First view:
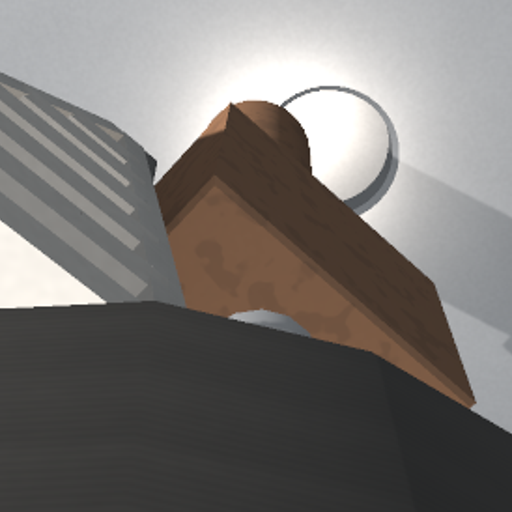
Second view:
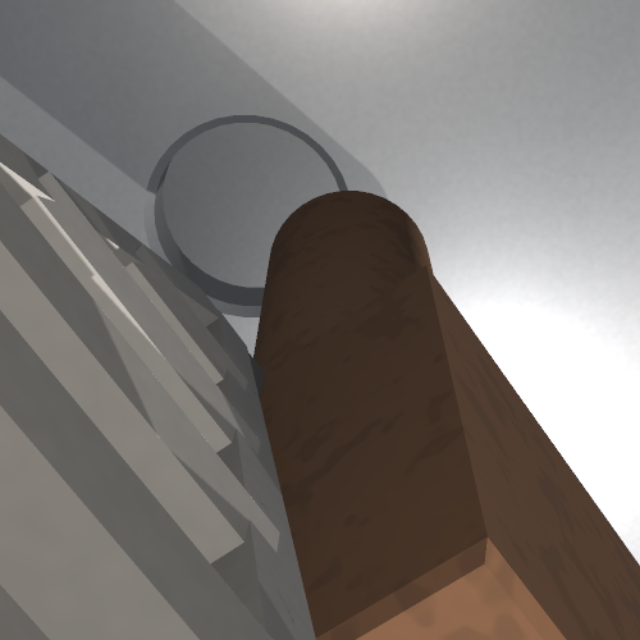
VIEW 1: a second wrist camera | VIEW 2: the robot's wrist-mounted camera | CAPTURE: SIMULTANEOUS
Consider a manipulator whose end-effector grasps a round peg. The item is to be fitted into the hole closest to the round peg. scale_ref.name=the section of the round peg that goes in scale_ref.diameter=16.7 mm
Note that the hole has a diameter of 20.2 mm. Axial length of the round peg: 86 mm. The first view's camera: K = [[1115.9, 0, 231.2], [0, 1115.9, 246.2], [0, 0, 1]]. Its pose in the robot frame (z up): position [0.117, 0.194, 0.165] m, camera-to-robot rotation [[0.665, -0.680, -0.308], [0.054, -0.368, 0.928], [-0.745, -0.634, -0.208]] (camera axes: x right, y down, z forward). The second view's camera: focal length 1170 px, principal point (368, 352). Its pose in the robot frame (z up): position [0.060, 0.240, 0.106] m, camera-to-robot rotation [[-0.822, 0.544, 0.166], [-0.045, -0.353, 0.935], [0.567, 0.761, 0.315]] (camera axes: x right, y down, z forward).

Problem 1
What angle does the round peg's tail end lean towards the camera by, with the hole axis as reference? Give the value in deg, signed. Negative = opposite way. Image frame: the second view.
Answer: -1
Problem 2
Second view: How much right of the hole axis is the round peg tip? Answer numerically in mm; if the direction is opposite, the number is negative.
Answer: +11.2
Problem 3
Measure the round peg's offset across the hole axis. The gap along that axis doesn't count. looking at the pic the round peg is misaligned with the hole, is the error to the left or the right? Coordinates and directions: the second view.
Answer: to the right
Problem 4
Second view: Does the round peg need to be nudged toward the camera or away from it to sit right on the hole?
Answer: Toward it
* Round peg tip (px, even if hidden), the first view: (255, 151)
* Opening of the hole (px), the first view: (328, 155)
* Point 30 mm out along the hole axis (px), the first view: (340, 216)
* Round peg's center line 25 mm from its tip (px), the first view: (250, 198)
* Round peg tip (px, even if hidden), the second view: (349, 264)
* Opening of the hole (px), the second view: (248, 219)
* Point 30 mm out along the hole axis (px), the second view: (219, 316)
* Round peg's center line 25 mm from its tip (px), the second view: (352, 357)
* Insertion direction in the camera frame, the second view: [-0.02, -0.37, 0.93]
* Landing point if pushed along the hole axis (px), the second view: (349, 255)
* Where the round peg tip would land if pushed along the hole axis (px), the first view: (255, 146)
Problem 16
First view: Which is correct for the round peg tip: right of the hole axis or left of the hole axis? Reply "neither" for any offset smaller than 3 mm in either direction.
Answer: Left
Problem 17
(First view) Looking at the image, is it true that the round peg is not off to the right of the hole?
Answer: Yes
